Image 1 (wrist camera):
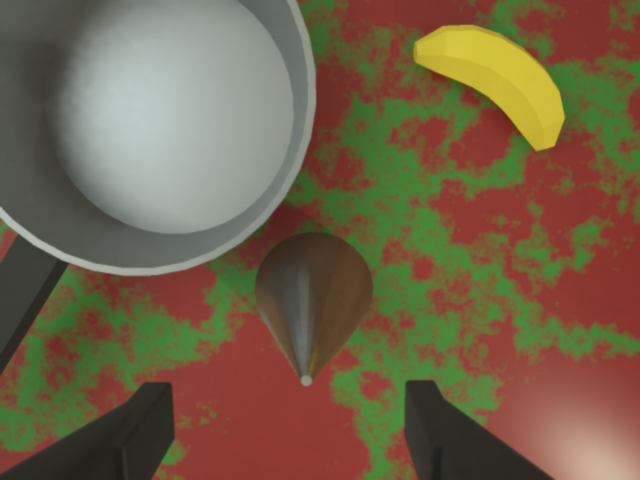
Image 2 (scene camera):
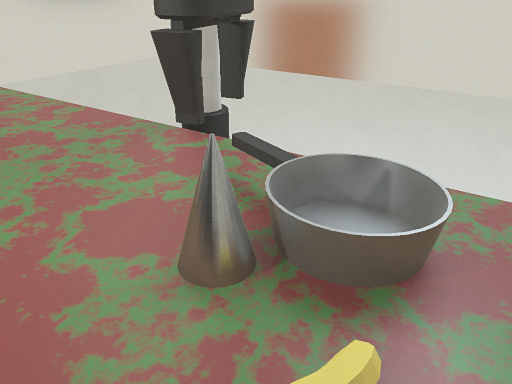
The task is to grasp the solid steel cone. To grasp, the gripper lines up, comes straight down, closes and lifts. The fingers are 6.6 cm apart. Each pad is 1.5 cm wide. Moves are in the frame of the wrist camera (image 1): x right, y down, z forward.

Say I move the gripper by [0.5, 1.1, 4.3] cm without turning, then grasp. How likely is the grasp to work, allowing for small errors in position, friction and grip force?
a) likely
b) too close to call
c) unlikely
c

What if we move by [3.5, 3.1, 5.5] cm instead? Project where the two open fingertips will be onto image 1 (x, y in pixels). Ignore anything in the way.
[304, 435] and [464, 434]

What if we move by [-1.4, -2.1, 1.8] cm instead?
[149, 326] and [350, 324]

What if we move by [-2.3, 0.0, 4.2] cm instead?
[150, 367] and [321, 366]

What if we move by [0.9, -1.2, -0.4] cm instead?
[201, 375] and [439, 373]

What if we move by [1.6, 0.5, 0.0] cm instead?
[231, 428] and [461, 426]

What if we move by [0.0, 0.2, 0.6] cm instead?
[181, 410] and [400, 408]

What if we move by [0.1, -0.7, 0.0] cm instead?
[177, 386] and [408, 384]
